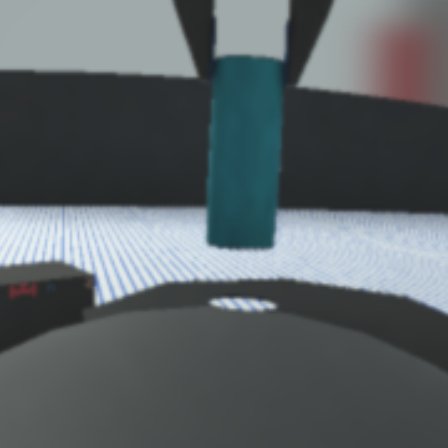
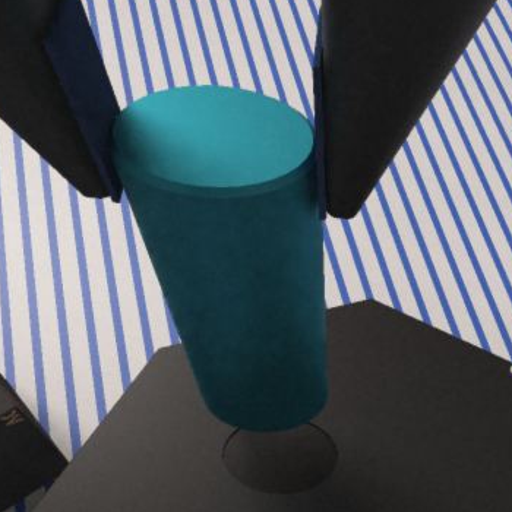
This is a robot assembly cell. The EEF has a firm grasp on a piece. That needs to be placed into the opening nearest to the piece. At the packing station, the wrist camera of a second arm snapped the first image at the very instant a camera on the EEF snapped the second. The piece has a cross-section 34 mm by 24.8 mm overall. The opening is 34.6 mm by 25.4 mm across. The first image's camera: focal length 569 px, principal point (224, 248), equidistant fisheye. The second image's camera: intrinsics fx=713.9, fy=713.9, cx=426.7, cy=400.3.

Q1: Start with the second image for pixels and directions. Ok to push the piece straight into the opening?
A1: Not yet. Shift the piece 0.8 mm to the right and 7.8 mm nearer to the camera. Then push it straight in.
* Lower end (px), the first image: (240, 246)
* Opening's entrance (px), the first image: (242, 302)
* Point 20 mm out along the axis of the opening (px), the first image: (245, 261)
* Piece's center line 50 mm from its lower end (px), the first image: (245, 143)
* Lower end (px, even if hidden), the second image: (265, 393)
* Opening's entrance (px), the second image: (280, 454)
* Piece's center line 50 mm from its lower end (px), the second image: (244, 285)
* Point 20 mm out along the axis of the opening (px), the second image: (275, 426)
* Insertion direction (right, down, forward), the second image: [-0.11, 0.45, 0.89]
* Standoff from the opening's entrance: 26.2 mm
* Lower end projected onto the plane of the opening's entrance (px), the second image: (273, 432)
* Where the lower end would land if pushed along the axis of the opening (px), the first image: (237, 298)
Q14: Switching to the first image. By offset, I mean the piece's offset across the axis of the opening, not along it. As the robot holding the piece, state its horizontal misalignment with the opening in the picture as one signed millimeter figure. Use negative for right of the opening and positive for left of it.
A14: +2.9 mm
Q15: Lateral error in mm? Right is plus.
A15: -2.9 mm
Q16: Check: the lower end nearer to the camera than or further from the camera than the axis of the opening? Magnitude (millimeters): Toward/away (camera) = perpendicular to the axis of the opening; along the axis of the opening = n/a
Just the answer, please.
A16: Further, 7.2 mm
